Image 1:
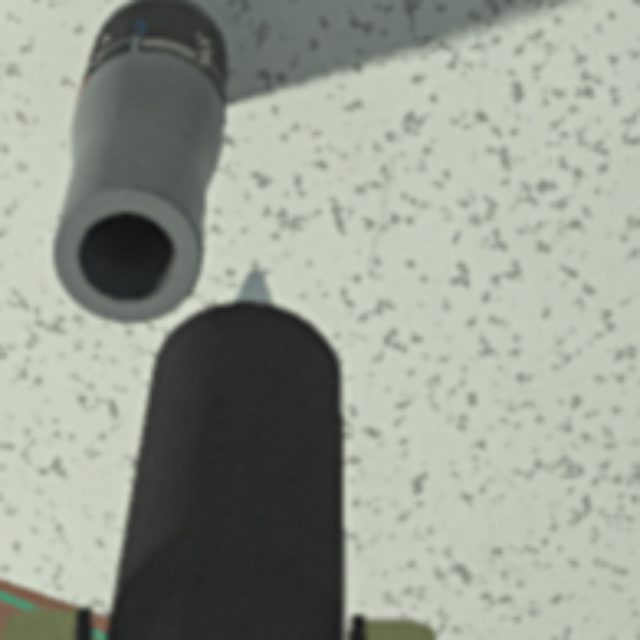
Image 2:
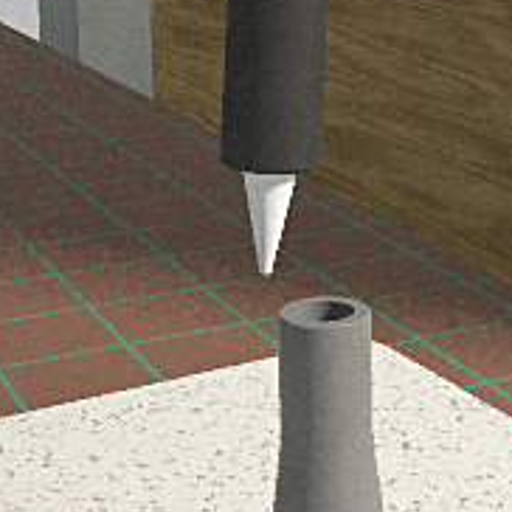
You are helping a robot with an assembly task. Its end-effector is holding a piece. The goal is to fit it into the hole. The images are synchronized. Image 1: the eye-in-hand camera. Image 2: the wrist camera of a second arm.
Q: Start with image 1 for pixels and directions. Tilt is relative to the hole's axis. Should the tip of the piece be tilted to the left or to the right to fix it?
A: The tip should be tilted to the left.
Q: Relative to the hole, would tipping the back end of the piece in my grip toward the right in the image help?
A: Yes
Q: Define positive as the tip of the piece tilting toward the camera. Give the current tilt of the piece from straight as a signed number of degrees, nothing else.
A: 4
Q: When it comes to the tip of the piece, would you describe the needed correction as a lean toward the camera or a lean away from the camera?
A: Away
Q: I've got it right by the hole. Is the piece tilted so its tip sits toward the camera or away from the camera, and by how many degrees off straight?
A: Tip toward the camera, 4°
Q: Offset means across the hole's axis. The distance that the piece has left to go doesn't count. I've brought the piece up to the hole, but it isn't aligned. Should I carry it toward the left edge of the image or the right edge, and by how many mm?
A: The left edge, 16.1 mm
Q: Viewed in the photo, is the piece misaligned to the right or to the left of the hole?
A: Right
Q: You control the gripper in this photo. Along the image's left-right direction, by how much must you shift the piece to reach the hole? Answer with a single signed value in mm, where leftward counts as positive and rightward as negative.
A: +16.1 mm
